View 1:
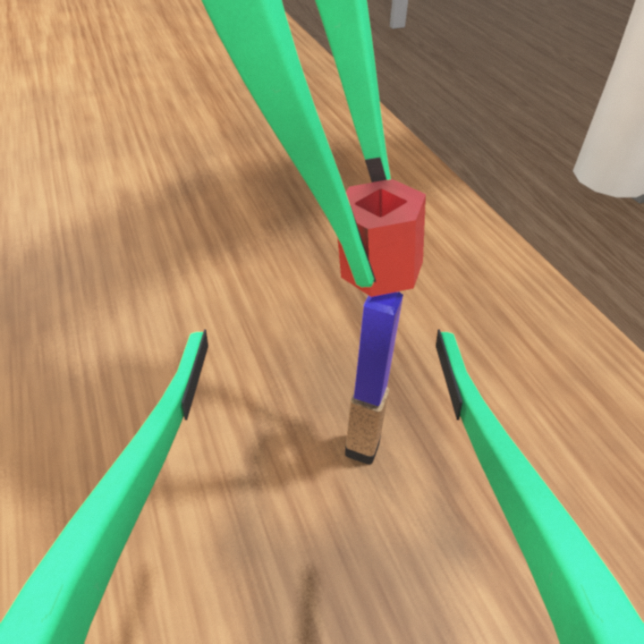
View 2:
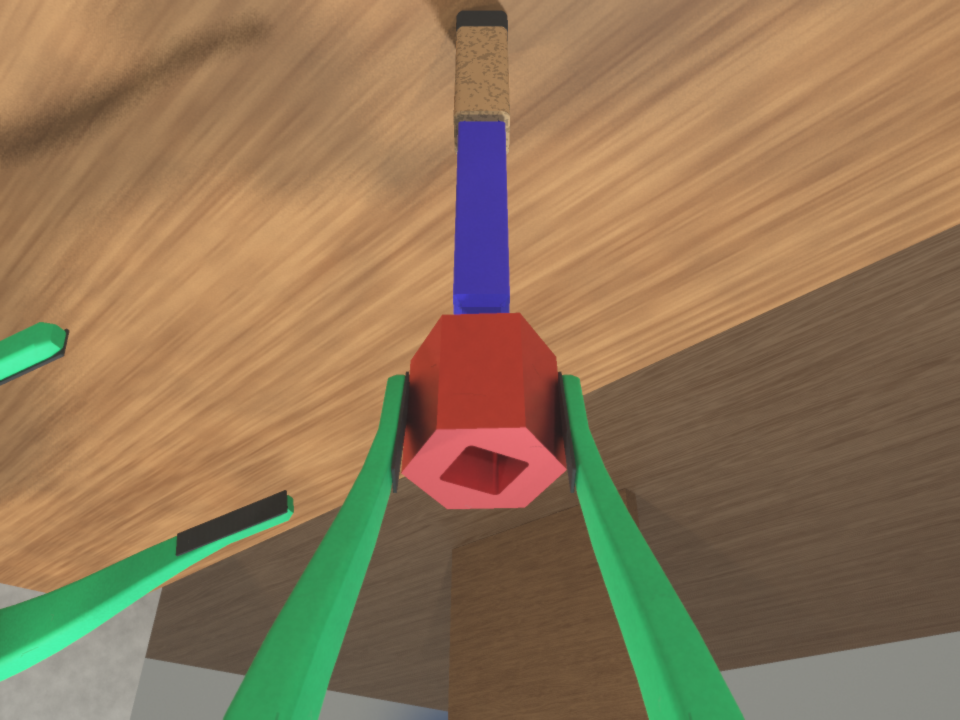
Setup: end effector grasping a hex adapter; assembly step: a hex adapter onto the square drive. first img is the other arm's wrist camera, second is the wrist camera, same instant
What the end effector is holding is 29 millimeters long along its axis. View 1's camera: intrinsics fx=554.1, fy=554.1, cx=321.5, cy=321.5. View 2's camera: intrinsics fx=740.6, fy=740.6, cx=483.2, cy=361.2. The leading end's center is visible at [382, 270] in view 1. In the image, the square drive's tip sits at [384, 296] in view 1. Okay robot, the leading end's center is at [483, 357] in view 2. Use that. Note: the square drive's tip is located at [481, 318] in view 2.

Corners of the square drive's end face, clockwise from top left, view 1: [375, 284], [401, 291], [393, 309], [367, 301]
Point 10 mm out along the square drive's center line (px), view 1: [387, 277]
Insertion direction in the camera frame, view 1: [-0.02, 0.69, 0.73]
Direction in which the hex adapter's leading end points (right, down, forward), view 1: [0.09, 0.72, 0.69]
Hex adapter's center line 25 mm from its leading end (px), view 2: [483, 454]
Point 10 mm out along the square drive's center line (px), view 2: [481, 355]
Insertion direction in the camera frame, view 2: [0.00, -0.82, 0.57]
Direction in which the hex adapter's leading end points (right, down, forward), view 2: [0.00, -0.75, 0.66]
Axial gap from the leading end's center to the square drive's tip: 12 mm
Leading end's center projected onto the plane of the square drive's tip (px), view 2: [483, 312]
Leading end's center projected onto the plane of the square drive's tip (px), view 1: [379, 294]
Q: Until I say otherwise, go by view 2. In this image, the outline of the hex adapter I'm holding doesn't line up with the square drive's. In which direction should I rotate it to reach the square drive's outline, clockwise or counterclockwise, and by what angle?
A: Counterclockwise, 28°.
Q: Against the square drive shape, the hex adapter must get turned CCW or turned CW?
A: CCW
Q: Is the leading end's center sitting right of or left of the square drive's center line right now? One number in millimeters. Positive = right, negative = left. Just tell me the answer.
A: 0
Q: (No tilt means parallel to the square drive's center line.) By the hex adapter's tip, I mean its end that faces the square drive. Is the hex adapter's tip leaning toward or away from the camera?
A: It's leaning away from the camera.
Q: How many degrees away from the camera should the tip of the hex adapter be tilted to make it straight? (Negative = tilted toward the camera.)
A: -7°
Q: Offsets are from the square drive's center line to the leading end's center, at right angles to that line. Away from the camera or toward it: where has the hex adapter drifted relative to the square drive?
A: Toward it
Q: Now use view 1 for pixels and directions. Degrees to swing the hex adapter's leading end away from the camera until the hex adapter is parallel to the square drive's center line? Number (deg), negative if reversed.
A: +2
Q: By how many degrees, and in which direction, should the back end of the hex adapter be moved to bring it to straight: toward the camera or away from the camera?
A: 2°, toward the camera
